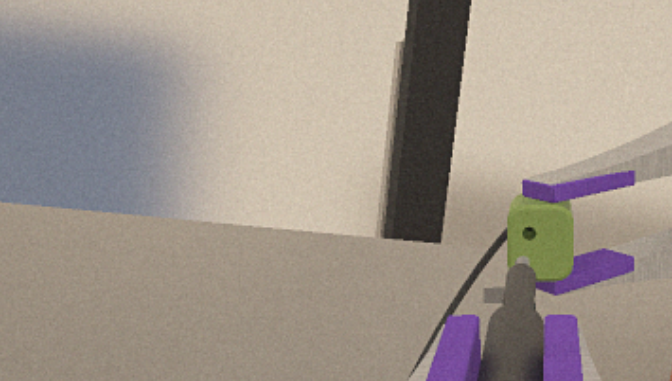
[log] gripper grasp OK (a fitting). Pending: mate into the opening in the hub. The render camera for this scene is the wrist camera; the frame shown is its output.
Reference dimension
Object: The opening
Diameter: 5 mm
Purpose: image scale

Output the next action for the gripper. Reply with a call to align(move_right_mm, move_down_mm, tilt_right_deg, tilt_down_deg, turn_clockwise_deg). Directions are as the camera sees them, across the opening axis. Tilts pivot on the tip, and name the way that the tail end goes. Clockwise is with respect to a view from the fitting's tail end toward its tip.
align(0.5, 5.3, 0, 0, 0)
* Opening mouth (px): (529, 233)
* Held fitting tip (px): (522, 263)
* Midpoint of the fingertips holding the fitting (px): (512, 357)
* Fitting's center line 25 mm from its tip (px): (520, 289)
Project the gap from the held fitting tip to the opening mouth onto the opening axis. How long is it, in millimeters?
Unclear from nearly end-on: about 49 to 79 mm. A side view would help.
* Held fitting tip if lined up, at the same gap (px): (524, 280)
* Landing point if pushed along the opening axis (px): (528, 219)
